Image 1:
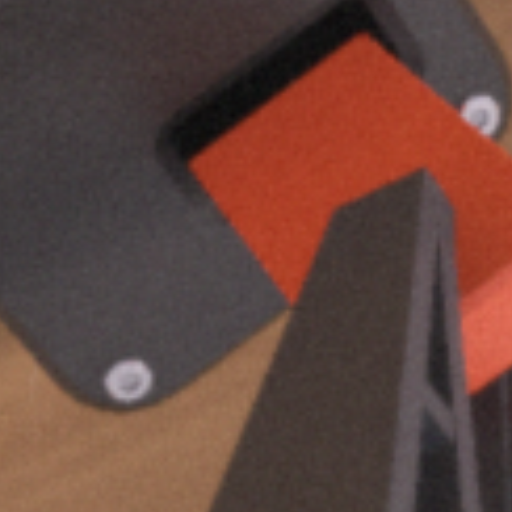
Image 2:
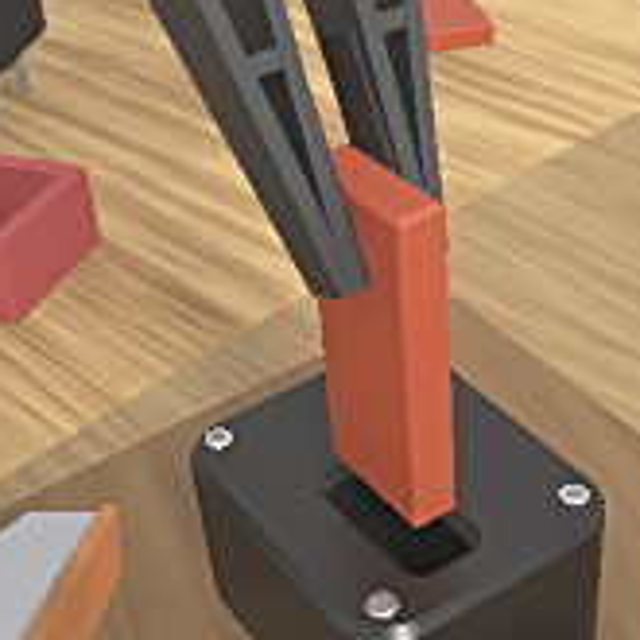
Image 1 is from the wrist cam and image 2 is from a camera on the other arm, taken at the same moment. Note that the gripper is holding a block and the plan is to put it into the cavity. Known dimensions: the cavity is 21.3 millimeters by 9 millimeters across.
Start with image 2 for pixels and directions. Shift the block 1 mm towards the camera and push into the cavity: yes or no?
Yes. It's already straight, so go ahead.
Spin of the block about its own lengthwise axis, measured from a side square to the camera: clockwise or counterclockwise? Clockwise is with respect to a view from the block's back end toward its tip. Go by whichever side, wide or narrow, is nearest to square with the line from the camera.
Counterclockwise
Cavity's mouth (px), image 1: [292, 105]
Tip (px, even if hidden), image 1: [292, 123]
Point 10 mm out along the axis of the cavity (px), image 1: [327, 142]
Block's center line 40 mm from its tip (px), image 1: [465, 306]
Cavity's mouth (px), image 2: [396, 509]
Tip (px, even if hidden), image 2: [393, 481]
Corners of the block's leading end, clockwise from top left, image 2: [339, 455], [371, 438], [450, 509], [417, 527]
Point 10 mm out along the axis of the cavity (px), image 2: [392, 452]
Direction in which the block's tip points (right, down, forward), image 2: [0.04, 0.72, 0.70]
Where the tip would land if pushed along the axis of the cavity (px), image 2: [394, 503]
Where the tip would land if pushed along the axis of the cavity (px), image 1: [279, 109]
